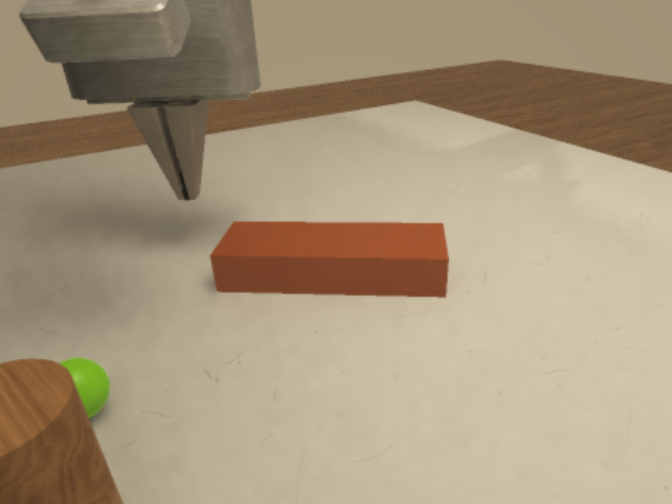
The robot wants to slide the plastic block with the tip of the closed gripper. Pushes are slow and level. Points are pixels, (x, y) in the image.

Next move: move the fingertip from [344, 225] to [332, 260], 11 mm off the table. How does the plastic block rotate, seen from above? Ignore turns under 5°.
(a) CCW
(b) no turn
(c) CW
b
